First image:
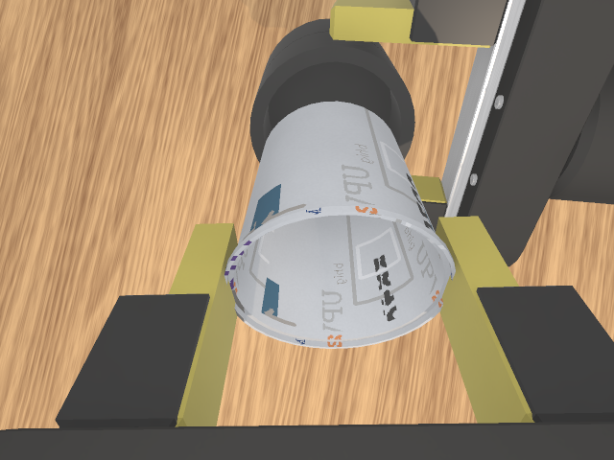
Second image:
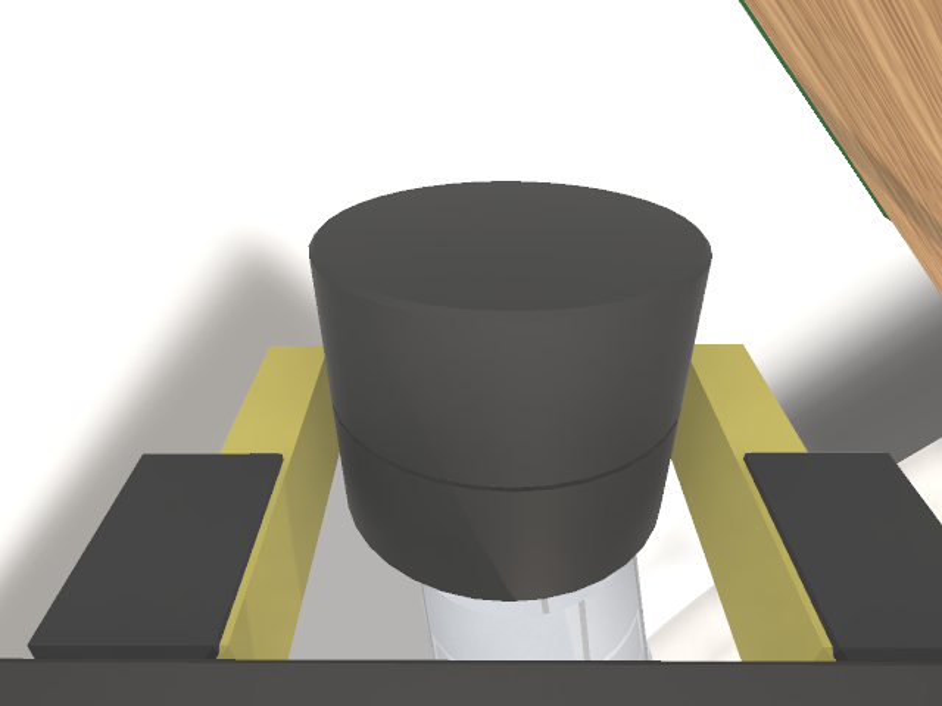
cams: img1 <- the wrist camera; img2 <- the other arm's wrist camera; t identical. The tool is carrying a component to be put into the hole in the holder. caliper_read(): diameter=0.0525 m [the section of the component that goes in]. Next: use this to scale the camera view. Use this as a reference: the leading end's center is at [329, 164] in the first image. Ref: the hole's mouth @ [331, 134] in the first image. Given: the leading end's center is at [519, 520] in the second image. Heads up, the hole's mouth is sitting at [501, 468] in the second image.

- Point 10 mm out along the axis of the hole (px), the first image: [333, 144]
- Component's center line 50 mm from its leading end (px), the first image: [336, 263]
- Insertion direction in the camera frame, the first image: [0.01, -0.62, 0.79]
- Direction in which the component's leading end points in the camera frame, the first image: [0.00, -0.72, 0.70]
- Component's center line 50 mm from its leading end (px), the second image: [538, 648]
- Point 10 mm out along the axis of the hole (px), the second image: [501, 501]
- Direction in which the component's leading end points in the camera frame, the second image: [-0.15, -0.86, -0.49]
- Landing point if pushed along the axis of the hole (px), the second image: [522, 464]
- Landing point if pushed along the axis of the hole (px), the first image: [328, 144]
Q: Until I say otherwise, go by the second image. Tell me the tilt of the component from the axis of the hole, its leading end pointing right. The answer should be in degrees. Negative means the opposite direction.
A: -8
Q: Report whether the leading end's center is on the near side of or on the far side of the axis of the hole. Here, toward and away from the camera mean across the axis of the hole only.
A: Far side
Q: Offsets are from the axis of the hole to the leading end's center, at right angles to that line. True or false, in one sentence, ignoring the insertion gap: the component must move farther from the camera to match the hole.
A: False, it must not move farther from the camera.
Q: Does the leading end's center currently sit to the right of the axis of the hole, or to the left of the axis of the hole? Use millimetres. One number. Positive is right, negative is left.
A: 4.5
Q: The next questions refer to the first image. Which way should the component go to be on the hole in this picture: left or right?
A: right
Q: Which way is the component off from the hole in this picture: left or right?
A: left
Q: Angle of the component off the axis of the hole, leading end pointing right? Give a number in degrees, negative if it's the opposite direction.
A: 1
